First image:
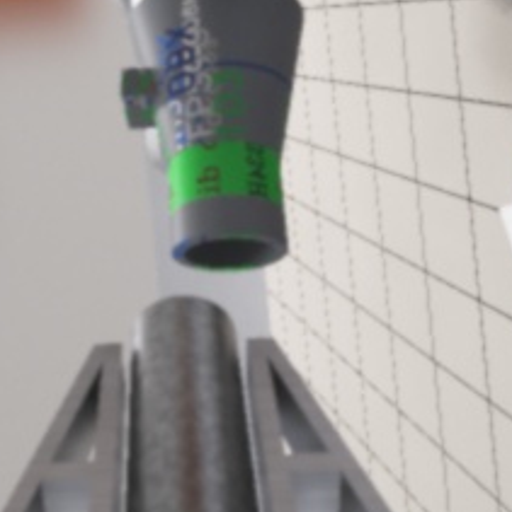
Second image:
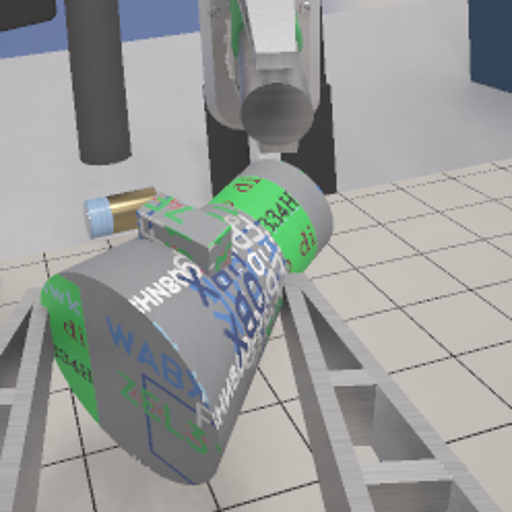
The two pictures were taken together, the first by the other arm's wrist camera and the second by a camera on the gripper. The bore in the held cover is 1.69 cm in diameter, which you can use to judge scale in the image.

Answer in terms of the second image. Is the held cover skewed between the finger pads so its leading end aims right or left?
right
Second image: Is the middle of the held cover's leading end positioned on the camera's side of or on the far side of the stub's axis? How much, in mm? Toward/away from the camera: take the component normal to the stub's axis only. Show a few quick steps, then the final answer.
The second image: leading end at [286, 204], stub at [276, 114]
The first image: leading end at [229, 254], stub at [183, 338]
Let g be the gap along the axis, d the offset away from the second image's camera, and s the offset to the right in the second image
s ≈ -0.6 mm
In the second image it looks 18.3 mm out along the axis: 0.5 g + 0.86 d = 18.3
In the first image it looks 13.9 mm out along the axis: 0.67 g - 0.07 d - 0.74 s = 13.9
Solving: g = 21.0 mm, d = 9.1 mm
Final answer: far side, 9.1 mm
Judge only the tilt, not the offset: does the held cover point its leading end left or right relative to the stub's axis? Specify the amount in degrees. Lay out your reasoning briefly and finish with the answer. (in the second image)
Leading end at [286, 204]
50 mm back along its center line: [122, 376]
If it were straight, that would be at [315, 428]
The difference has a component of 191.6 px left
At about 6.72 px/mm, that's 191.6 / 6.72 = 28.5 mm
Its tail end leans asin(28.5 / 50) = 35° that way, so its leading end points right
Final answer: right, 35 degrees
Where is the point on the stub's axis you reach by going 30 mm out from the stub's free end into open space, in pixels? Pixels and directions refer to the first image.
[178, 225]
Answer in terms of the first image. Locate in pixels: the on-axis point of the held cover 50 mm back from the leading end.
[216, 26]
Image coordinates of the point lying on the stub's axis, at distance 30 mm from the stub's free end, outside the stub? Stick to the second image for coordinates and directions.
[287, 195]
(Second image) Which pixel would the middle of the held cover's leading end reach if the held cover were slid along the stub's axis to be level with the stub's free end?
[278, 148]
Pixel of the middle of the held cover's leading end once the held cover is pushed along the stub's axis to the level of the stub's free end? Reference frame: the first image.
[241, 336]
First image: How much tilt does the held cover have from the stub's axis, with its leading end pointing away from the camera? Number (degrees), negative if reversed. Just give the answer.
35
